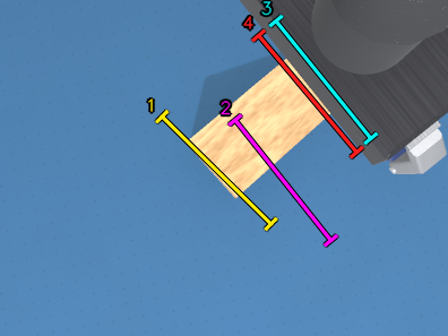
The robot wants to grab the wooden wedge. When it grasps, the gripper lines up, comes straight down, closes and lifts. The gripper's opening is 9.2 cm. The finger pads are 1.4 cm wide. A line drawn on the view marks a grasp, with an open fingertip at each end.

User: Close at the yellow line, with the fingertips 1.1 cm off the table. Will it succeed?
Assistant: Yes.
